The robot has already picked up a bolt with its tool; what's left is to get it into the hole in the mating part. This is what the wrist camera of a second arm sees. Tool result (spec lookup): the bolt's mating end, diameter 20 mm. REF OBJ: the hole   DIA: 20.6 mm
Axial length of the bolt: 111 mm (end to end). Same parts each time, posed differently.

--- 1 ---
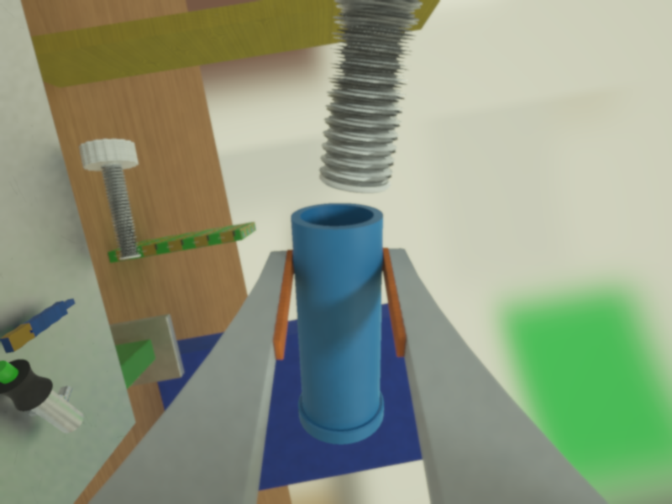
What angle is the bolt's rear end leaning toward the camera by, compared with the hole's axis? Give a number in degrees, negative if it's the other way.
4

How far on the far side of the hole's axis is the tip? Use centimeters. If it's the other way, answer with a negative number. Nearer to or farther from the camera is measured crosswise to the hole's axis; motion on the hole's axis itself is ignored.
-0.09
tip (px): [354, 182]
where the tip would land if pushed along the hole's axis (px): [354, 215]

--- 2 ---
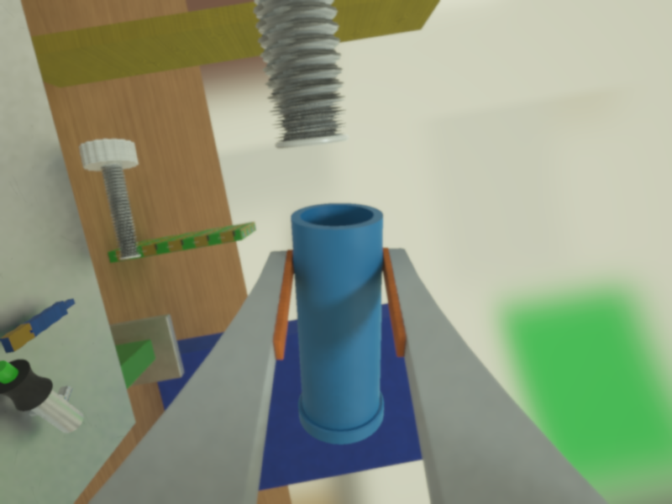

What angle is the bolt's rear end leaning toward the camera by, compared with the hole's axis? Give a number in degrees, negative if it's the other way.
-6

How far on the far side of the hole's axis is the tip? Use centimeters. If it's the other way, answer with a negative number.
-0.14
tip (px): [312, 144]
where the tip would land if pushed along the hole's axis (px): [315, 216]

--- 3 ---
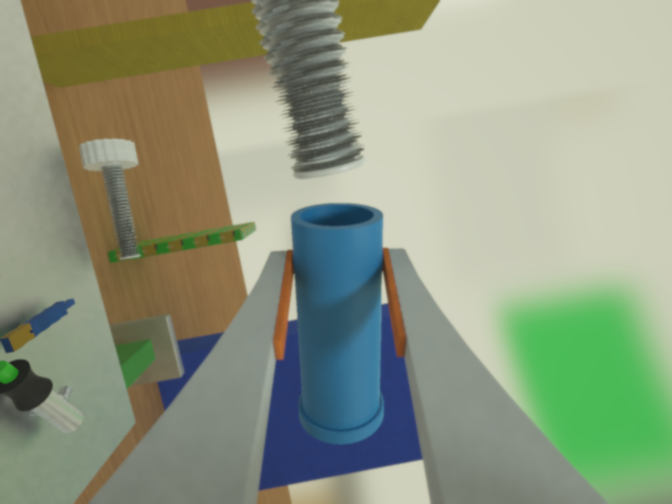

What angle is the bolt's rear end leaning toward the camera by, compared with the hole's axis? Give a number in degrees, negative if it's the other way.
-3

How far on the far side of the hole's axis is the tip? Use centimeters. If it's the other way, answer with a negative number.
-0.53
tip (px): [330, 169]
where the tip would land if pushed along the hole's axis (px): [331, 220]

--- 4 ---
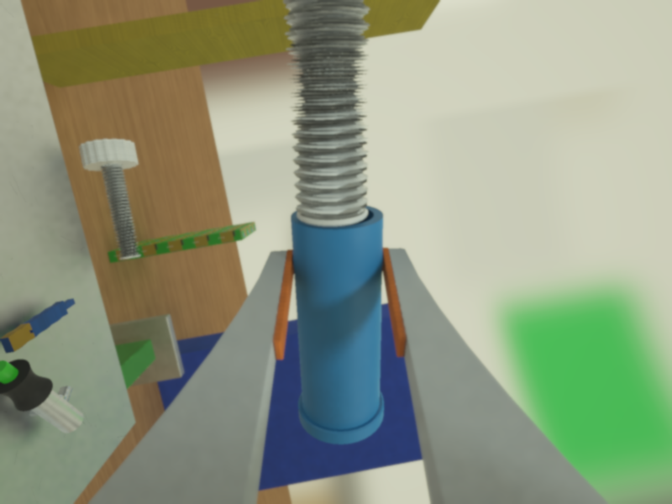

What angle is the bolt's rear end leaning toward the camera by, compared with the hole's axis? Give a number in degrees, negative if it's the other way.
0

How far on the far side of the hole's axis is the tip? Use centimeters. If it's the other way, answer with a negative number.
-0.27
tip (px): [332, 216]
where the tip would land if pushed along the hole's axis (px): [332, 217]

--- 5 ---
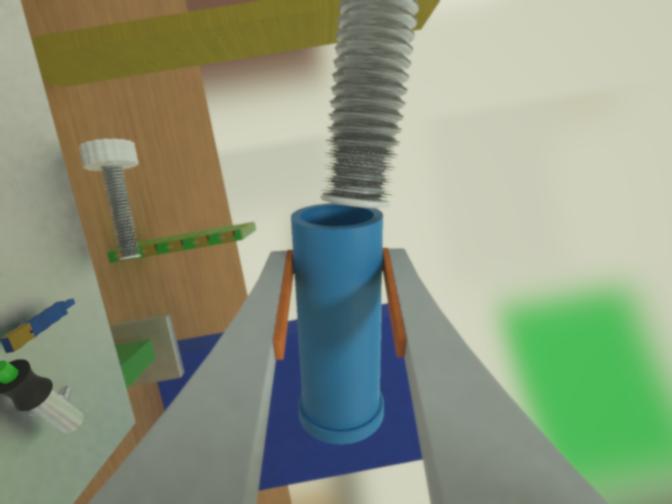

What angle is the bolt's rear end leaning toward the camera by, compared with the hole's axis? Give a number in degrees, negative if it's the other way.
-11

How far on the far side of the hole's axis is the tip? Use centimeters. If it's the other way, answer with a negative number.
-0.35
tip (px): [355, 203]
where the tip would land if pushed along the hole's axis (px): [355, 218]
